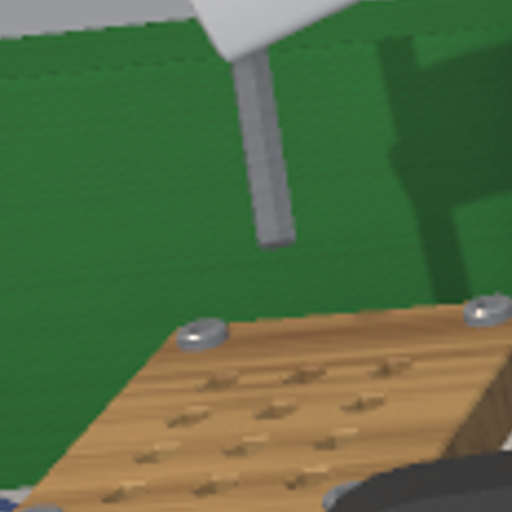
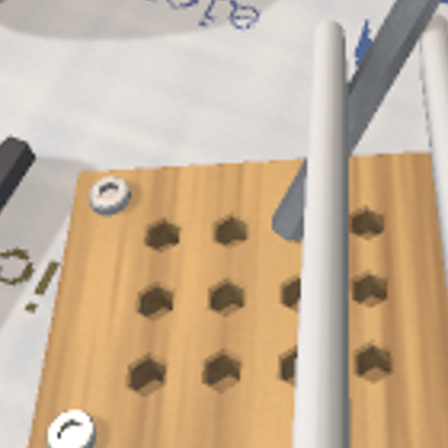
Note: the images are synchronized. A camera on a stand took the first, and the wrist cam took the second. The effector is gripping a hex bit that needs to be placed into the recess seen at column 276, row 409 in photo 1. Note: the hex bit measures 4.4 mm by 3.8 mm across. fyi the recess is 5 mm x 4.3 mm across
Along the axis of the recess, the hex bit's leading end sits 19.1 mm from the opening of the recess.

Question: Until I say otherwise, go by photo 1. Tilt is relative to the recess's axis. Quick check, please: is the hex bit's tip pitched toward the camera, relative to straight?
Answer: Yes

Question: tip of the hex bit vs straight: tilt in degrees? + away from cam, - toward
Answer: -29°

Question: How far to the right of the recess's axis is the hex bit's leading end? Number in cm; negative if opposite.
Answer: 0.39

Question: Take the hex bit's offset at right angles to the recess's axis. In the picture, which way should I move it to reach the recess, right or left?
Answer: left

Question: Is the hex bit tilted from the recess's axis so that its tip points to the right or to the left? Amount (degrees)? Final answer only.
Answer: 4° left

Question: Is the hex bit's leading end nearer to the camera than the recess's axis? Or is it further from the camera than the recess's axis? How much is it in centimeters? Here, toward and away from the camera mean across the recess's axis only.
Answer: 0.17 cm nearer

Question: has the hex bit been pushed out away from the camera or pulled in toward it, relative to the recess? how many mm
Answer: pulled in toward the camera, 1.7 mm

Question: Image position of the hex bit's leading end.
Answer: (277, 245)

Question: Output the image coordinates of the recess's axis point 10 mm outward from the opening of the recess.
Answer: (257, 325)

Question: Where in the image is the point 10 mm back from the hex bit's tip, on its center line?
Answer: (263, 155)

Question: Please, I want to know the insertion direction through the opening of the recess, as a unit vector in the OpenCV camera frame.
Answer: [0.15, 0.95, 0.29]

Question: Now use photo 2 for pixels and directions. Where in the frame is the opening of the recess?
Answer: (299, 292)

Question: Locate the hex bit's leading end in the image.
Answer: (286, 228)

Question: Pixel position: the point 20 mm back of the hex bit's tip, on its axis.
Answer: (355, 109)

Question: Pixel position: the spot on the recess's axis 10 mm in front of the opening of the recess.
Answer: (292, 245)

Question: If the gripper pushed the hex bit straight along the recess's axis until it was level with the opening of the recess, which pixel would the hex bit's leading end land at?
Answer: (299, 322)

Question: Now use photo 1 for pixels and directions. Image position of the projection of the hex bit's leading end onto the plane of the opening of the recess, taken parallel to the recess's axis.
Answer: (313, 406)
